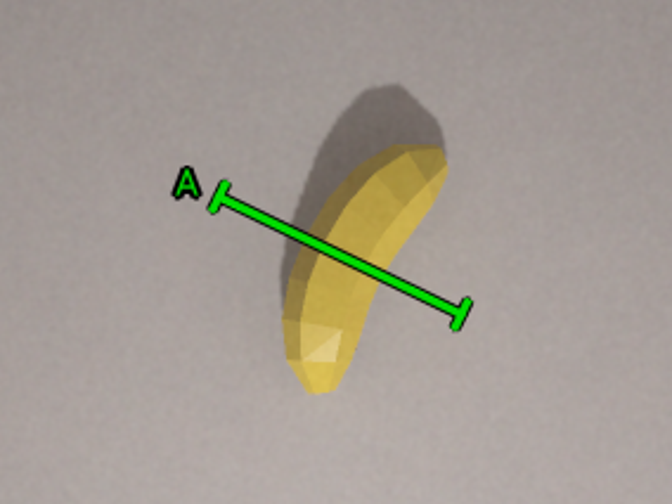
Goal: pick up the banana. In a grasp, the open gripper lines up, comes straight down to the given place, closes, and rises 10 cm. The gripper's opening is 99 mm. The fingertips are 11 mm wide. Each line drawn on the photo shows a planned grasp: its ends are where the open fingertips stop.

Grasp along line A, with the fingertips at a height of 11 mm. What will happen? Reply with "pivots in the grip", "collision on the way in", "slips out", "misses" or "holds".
holds
